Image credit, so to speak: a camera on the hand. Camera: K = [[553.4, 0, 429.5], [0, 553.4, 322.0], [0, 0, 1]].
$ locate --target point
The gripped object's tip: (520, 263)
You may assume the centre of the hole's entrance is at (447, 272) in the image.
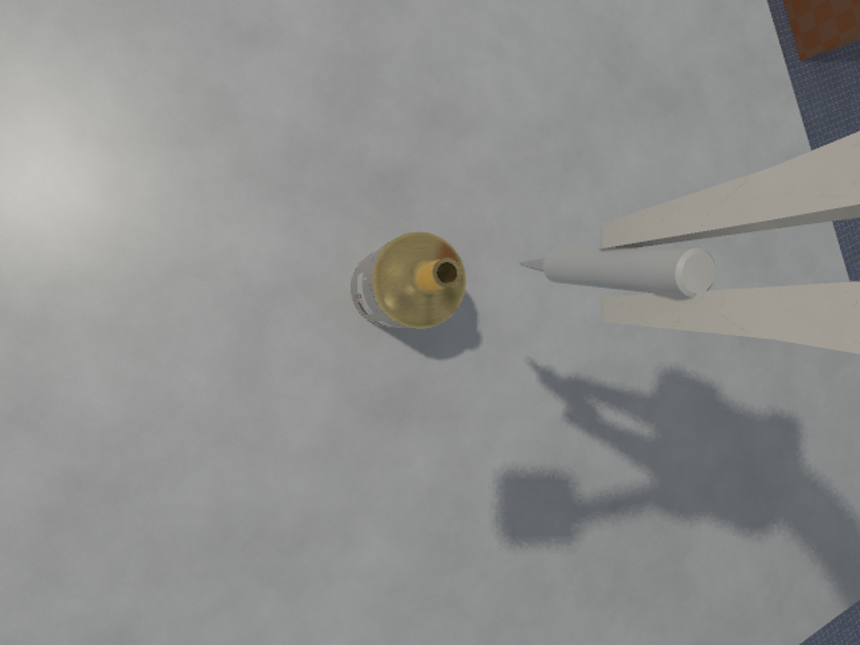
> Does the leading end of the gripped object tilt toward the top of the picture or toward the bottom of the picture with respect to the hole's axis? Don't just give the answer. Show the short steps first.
Leading end at (520, 263)
50 mm back along its center line: (598, 267)
If it were straight, that would be at (597, 246)
The difference has a component of 21.1 px toward the bottom of the picture
At about 3.41 px/mm, that's 21.1 / 3.41 = 6.2 mm
Its back end leans asin(6.2 / 50) = 7° that way, so its leading end points toward the top of the picture
Answer: Up

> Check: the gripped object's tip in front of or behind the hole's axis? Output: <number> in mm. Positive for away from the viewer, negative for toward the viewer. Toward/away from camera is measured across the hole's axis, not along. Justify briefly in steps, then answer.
Leading end at (520, 263), hole at (447, 272)
Gap along the axis ≈ 44.6 mm
Pushed straight in, it lands at (477, 273)
Its miss has a component of 28.9 px away from the viewer
Scale that way ≈ 2.07 px/mm
Offset = 28.9 / 2.07 = 14.0 mm
Answer: 14.0

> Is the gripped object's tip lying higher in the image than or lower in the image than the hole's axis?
Lower

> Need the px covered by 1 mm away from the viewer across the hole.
2.1

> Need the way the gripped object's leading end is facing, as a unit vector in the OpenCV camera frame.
[-0.30, -0.12, 0.95]

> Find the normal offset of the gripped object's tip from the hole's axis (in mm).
14.5 mm
